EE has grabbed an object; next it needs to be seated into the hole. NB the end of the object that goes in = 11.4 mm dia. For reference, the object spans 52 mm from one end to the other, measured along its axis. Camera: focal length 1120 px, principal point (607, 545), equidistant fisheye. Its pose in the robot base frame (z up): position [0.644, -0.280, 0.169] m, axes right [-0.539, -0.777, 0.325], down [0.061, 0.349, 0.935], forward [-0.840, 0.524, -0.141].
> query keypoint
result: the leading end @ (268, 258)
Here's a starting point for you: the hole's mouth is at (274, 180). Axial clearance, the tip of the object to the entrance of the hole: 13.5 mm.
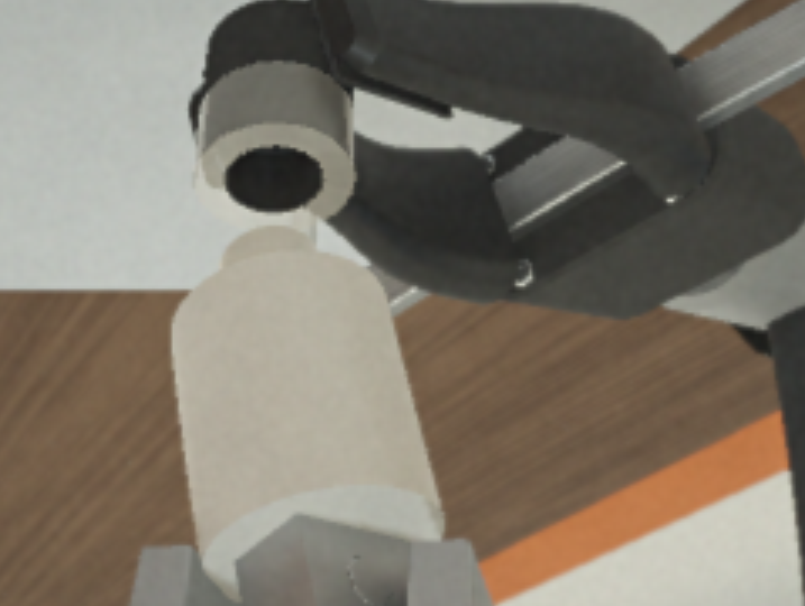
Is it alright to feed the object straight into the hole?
No. Tilt the object's tail end 8° left and 3° away from the camera, pivoting on its leading end. Shift the object 1.5 mm away from the camera. Then push it straight in.

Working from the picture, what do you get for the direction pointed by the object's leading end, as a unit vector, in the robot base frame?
[-0.22, 0.13, -0.97]

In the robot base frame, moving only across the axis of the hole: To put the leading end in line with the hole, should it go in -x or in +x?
-x

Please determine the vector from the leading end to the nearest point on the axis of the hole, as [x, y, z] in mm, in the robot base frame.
[-1.2, 1.0, 0.4]

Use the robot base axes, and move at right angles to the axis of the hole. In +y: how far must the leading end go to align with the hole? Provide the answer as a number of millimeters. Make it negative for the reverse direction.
1.0

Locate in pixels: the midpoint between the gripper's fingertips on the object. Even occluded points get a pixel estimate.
(325, 580)

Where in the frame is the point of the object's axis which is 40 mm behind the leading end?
(328, 570)

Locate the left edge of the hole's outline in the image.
(226, 180)

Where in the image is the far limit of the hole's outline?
(273, 211)

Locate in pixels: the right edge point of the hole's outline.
(321, 180)

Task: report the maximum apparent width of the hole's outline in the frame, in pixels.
95 px

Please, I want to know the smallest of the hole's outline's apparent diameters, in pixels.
64 px

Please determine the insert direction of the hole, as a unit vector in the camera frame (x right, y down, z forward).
[-0.15, -0.91, 0.38]

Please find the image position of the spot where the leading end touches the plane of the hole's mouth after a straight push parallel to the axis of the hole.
(270, 172)
